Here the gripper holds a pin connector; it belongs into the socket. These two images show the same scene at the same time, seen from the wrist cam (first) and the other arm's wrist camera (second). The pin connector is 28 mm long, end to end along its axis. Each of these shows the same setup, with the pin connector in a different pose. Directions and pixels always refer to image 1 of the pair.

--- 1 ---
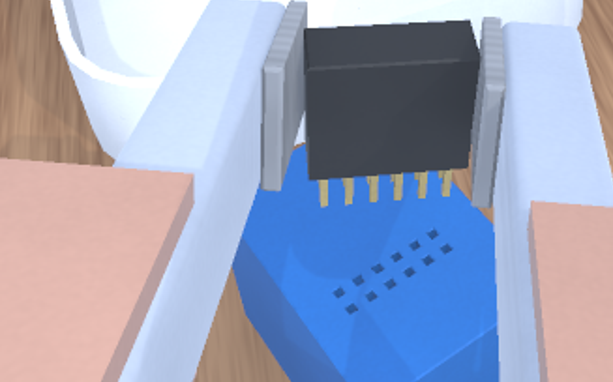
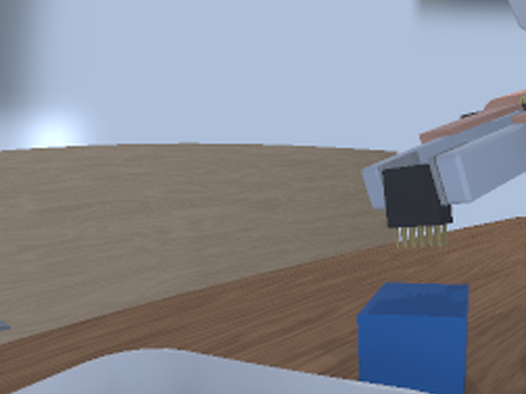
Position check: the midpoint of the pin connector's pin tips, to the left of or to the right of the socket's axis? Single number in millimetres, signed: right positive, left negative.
-0.1

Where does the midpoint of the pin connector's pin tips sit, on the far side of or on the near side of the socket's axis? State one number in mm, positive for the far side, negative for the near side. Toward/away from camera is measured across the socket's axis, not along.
2.0

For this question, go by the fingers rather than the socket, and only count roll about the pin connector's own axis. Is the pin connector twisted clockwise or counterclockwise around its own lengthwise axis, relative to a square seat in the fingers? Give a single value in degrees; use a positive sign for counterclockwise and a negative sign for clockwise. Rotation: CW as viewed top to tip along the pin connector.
12
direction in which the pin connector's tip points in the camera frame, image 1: [-0.08, 0.78, 0.63]

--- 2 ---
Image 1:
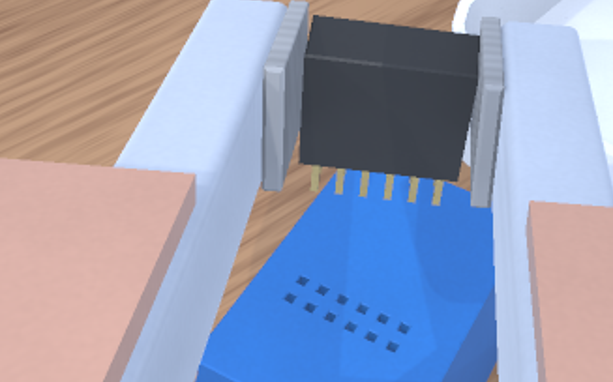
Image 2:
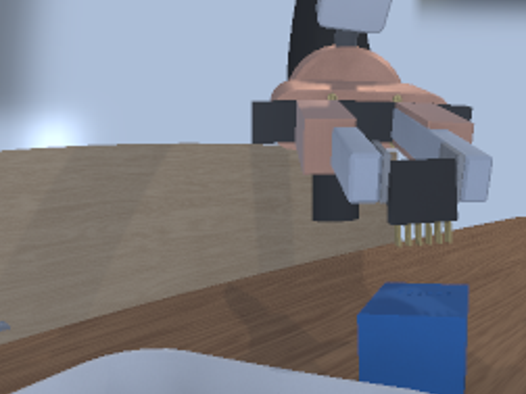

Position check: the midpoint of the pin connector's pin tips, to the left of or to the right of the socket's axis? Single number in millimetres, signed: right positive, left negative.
3.7

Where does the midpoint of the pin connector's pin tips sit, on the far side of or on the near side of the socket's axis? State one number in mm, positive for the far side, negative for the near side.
8.4

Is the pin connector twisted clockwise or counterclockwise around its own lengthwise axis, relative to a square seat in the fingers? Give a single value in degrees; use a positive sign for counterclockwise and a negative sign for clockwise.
0
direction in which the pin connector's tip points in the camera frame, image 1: [-0.13, 0.75, 0.64]
